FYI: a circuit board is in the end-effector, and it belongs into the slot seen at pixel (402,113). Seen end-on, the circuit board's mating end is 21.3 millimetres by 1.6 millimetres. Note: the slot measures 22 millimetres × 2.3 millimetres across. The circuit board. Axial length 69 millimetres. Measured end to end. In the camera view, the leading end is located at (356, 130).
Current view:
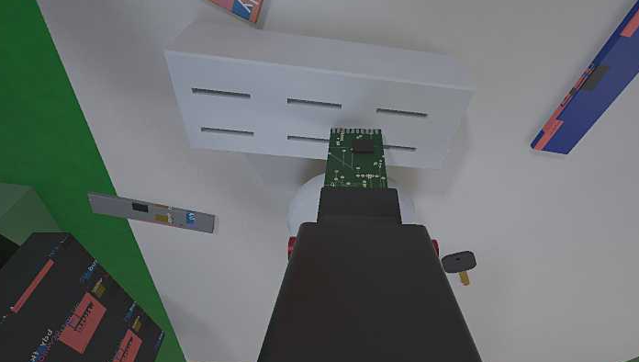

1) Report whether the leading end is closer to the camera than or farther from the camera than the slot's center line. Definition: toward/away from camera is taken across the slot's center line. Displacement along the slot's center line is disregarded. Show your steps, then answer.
Leading end at (356, 130), slot at (402, 113)
Gap along the axis ≈ 2.1 mm
Pushed straight in, it lands at (355, 127)
Its miss has a component of 4.9 px farther from the camera
Scale that way ≈ 2.0 px/mm
Offset = 4.9 / 2.0 = 2.4 mm
Answer: farther

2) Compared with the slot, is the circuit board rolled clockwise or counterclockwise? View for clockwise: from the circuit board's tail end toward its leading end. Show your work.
Across its leading end, its midline runs from (331, 129) to (380, 130)
Matched to the slot, that would run from (331, 126) to (380, 133)
So it's rolled about 7° counterclockwise
Answer: counterclockwise

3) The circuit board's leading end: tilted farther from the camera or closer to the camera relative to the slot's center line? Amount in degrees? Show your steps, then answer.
If it were straight, the circuit board would be seen about 34° from end-on
It's seen about 30° from end-on
Its tail end leans 34 - 30 = 4° closer to the camera, so its leading end points farther from the camera
Answer: 4° farther

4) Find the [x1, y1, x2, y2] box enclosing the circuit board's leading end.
[330, 127, 381, 132]

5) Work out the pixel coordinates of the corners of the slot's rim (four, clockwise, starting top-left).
(377, 108), (428, 113), (426, 118), (375, 113)

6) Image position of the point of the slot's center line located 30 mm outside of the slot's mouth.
(414, 159)

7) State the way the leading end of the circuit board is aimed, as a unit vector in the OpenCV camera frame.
[0.01, -0.65, 0.76]
